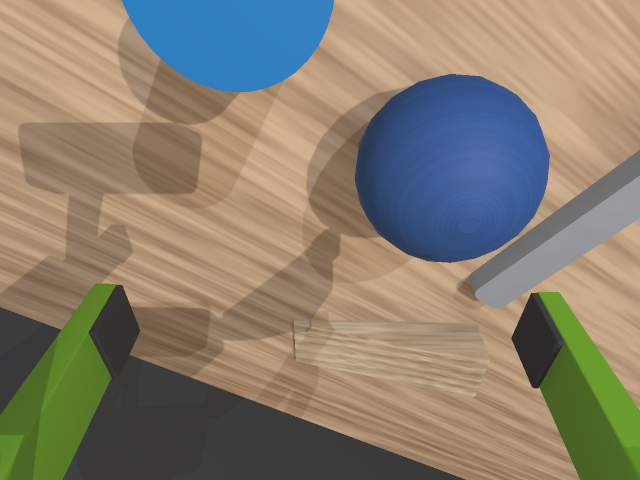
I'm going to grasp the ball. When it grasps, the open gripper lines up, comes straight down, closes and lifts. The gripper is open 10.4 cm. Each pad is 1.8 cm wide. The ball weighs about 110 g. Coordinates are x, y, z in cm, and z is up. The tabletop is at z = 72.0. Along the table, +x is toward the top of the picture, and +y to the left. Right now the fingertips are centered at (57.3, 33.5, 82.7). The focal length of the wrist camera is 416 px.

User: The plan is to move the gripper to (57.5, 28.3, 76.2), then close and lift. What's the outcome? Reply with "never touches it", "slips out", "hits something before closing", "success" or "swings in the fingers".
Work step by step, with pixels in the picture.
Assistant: Open fingertips: (328, 183) and (598, 187)
Their height above the table: 4.2 cm
Way in: clear.
The fingers overlap it by 3.0 cm from their tips.
Width at the pads: 6.9 cm
Once gripped, the pads press on it about 10° from head-on.
Weight: about 110 g
Center of mass: (445, 171), 0.3 cm horizontally from the middle of where it's gripped
The pads can hold that.
Answer: success

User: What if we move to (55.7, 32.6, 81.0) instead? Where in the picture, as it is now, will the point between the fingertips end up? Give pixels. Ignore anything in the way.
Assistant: (355, 308)

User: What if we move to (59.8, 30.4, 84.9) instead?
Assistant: (489, 312)

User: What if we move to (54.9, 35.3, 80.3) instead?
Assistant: (274, 308)

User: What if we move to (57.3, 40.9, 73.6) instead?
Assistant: (160, 156)
